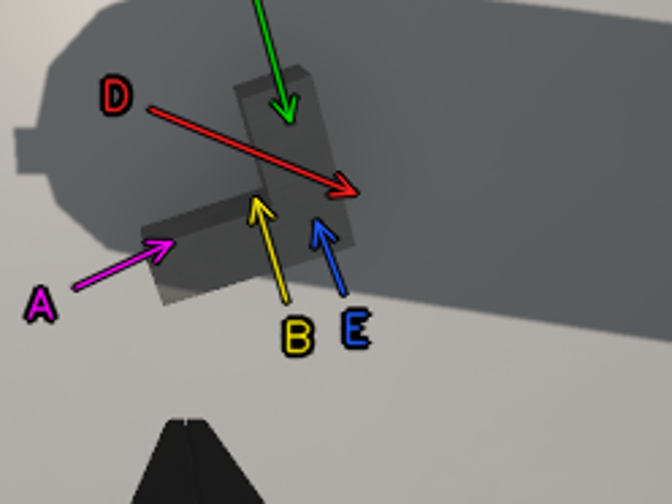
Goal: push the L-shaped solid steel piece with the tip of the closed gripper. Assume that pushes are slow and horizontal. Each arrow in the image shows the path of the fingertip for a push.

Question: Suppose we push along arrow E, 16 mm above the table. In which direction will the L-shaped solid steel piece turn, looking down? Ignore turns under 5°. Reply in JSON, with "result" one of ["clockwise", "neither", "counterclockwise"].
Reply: {"result": "counterclockwise"}
